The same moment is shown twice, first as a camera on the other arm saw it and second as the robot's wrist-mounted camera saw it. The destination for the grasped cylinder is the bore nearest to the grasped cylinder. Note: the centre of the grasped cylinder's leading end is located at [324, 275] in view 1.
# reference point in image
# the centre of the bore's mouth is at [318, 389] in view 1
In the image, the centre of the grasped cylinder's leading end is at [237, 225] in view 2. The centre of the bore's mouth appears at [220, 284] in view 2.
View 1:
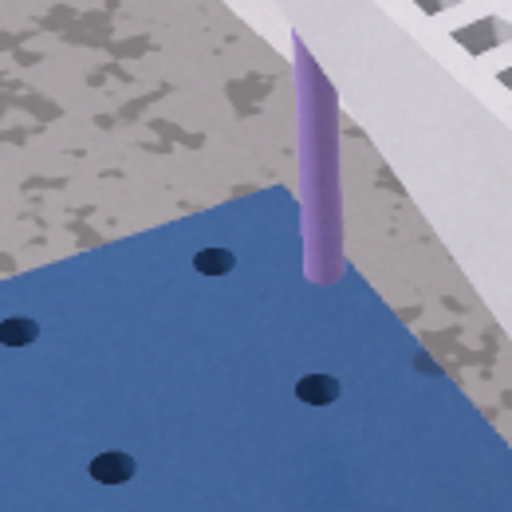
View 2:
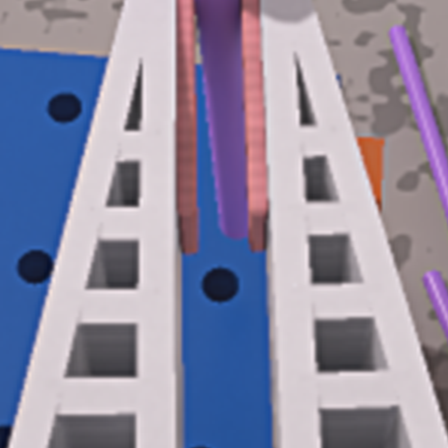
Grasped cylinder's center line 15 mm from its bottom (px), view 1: [319, 167]
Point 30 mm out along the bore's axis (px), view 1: [314, 175]
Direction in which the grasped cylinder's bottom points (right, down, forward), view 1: [0.01, 0.67, 0.74]
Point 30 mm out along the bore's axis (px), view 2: [217, 178]
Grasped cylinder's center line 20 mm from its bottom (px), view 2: [230, 149]
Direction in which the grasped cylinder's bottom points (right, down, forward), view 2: [0.05, 0.55, 0.83]
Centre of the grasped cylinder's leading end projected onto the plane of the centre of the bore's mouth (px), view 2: [237, 272]
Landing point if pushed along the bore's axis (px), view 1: [325, 372]
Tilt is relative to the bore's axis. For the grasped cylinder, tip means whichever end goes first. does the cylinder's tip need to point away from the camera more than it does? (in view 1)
no
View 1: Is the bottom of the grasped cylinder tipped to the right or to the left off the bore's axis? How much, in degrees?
1° right
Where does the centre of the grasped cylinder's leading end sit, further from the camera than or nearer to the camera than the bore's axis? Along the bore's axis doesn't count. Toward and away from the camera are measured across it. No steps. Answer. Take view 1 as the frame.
Further
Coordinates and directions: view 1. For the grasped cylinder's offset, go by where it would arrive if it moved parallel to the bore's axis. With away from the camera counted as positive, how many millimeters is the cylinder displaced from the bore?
2.8 mm
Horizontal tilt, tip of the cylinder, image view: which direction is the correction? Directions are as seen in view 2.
Left
